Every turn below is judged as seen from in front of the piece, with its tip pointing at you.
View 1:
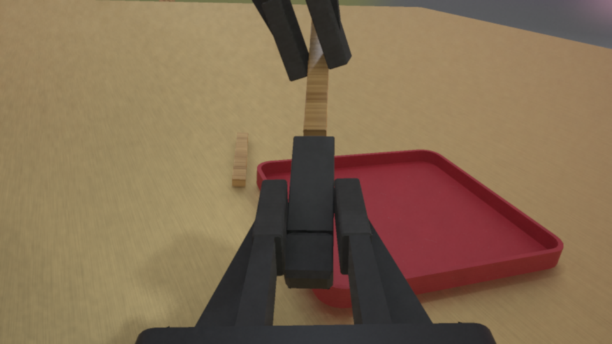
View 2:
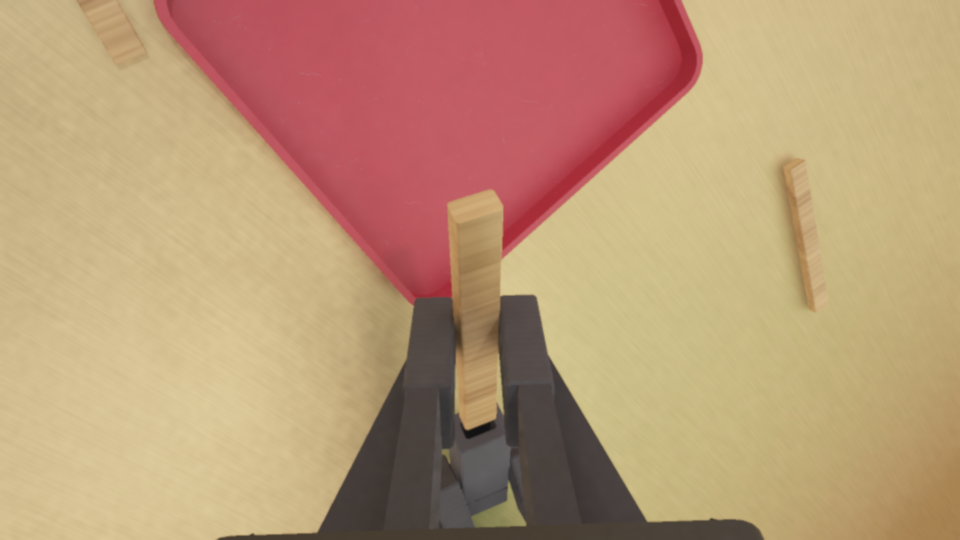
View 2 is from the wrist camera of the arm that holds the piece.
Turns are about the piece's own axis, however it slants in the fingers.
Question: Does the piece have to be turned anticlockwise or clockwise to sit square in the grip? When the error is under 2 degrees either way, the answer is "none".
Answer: Anticlockwise

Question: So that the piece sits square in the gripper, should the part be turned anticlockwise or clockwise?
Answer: Anticlockwise

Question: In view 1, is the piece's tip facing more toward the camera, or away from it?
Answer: Toward
